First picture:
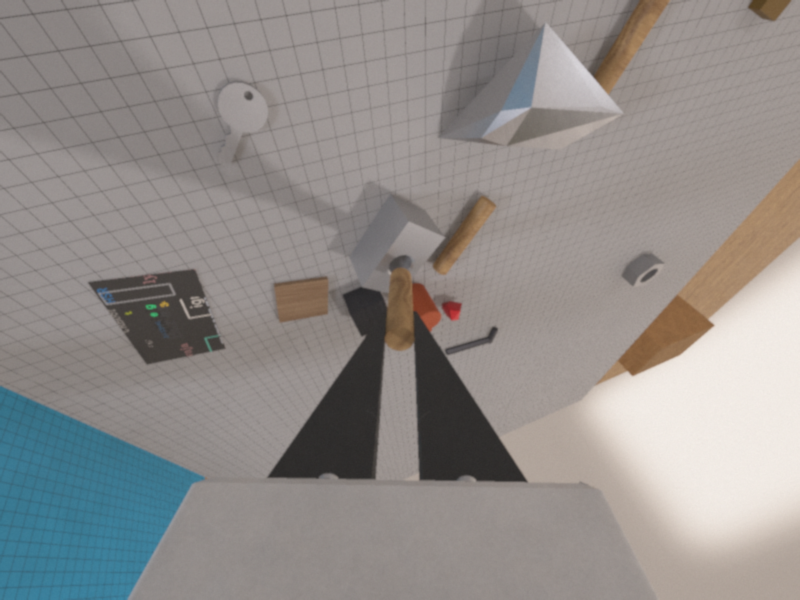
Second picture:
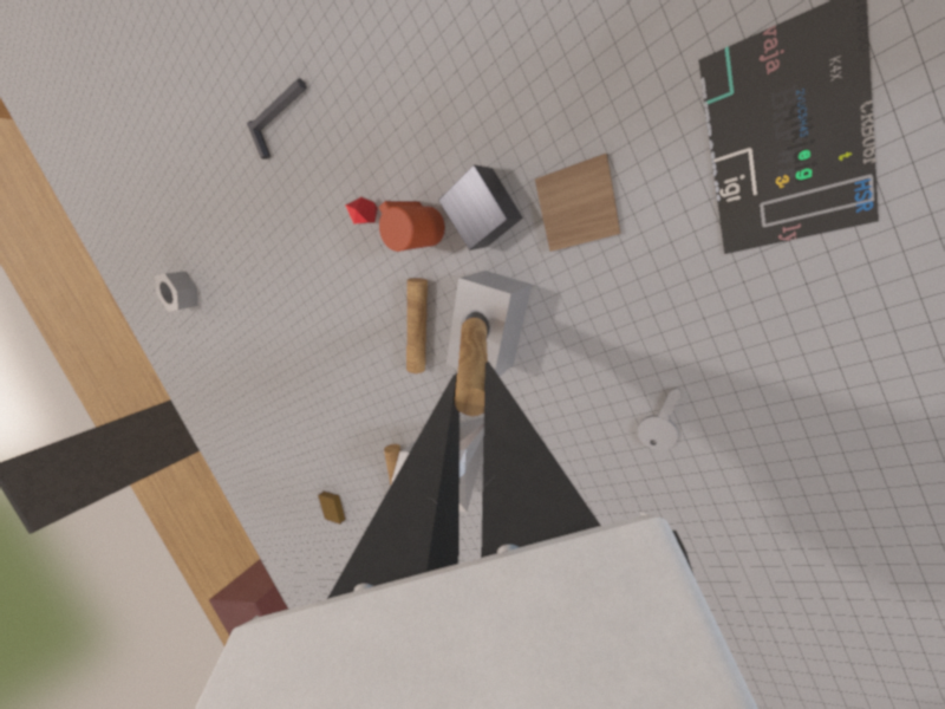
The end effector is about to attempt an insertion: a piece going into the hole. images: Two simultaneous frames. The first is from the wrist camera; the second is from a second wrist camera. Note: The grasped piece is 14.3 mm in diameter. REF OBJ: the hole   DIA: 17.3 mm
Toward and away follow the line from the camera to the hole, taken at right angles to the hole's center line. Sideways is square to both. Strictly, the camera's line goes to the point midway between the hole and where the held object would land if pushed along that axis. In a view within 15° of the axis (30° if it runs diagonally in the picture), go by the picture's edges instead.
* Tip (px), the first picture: [400, 277]
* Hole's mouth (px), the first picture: [401, 266]
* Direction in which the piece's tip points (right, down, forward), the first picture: [0.01, -0.49, 0.87]
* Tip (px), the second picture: [473, 329]
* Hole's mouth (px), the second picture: [475, 326]
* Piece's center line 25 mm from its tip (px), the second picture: [473, 350]
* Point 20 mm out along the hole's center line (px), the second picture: [458, 335]
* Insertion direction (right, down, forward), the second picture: [0.48, -0.31, 0.82]
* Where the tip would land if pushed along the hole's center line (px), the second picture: [482, 324]
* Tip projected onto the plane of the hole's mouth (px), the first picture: [395, 267]
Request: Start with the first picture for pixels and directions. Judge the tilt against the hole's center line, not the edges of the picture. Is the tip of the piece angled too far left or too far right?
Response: Too far right
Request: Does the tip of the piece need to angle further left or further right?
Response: Further left
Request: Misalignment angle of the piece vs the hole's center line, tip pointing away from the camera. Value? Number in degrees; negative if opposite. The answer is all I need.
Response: 27
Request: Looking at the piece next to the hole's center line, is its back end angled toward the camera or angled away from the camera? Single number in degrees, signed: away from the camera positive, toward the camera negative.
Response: -27
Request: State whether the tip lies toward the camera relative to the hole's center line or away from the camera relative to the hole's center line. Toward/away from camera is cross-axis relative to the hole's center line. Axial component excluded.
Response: Toward
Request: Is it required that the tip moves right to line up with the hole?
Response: Yes
